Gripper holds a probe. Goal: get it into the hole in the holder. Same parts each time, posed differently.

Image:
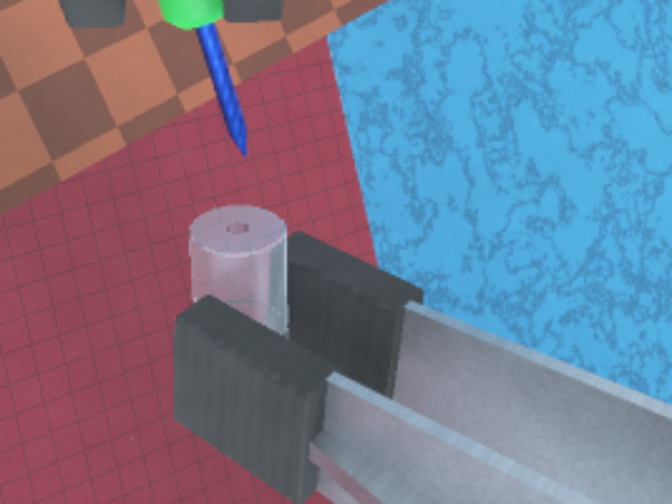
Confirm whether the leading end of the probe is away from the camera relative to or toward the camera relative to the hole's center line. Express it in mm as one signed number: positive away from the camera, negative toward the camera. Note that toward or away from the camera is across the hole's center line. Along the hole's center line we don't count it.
+4.3

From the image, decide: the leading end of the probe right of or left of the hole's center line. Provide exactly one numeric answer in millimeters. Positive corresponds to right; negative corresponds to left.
+1.8
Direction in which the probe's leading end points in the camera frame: [0.29, 0.90, 0.33]

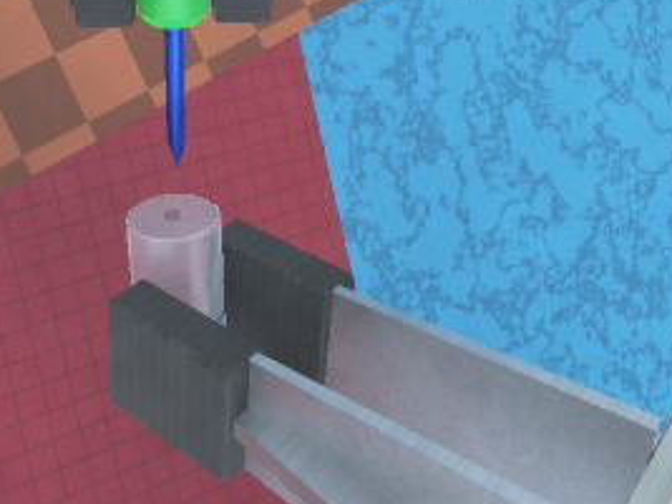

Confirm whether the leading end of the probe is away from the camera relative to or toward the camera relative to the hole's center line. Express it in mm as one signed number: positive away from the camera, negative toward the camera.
-1.3

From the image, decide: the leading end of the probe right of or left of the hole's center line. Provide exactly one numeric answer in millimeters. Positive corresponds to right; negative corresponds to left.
+1.3
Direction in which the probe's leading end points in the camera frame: [0.01, 0.94, 0.33]

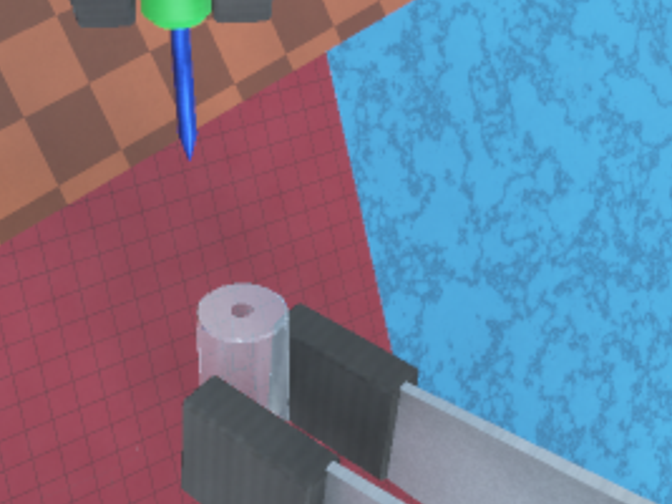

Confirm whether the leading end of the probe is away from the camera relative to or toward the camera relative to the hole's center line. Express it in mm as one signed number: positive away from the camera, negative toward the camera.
+5.3

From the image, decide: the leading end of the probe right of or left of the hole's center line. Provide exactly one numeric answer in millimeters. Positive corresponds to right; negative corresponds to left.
-8.3
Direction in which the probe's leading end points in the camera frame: [0.06, 0.92, 0.39]
